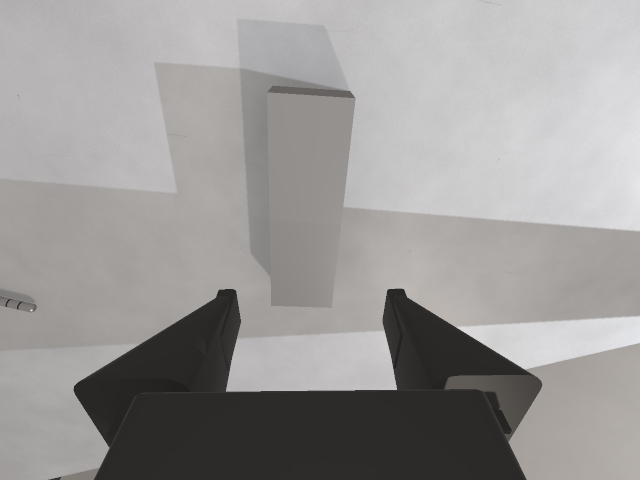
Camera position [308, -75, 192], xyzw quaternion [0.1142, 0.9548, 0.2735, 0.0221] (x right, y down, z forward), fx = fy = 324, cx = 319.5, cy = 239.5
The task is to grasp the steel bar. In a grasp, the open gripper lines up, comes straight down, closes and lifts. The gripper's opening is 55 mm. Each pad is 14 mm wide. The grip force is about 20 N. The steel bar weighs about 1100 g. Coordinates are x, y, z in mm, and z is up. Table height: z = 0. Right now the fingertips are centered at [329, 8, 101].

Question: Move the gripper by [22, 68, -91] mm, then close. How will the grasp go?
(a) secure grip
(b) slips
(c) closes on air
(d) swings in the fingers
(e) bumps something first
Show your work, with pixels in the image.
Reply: Open fingertips: [267, 291] and [342, 290]
Their height above the table: 10 mm
Way in: clear.
The fingers overlap it by 16 mm from their tips.
Width at the pads: 41 mm
Once gripped, the pads press on it head-on.
Weight: about 1100 g
Center of mass: [306, 211], 66 mm horizontally from the middle of where it's gripped
That's more twist than the pads can resist.
Answer: d

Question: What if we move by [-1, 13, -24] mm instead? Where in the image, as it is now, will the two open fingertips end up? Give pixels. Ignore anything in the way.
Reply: [260, 288] and [379, 287]

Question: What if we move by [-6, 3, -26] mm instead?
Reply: [265, 267] and [388, 267]

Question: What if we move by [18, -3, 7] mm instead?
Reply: [184, 322] and [337, 321]

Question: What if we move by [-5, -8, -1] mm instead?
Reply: [244, 284] and [393, 284]

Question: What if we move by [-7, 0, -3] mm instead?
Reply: [258, 296] and [400, 296]

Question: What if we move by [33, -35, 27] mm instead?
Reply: [48, 304] and [260, 303]

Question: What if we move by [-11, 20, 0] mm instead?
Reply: [282, 336] and [417, 335]
